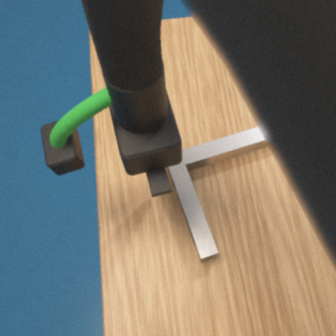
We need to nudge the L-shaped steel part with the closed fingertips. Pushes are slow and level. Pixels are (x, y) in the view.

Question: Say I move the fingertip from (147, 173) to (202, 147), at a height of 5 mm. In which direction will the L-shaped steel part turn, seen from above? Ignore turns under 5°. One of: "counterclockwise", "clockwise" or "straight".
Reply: clockwise

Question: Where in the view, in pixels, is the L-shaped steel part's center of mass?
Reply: (214, 172)

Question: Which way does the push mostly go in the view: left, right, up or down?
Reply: right
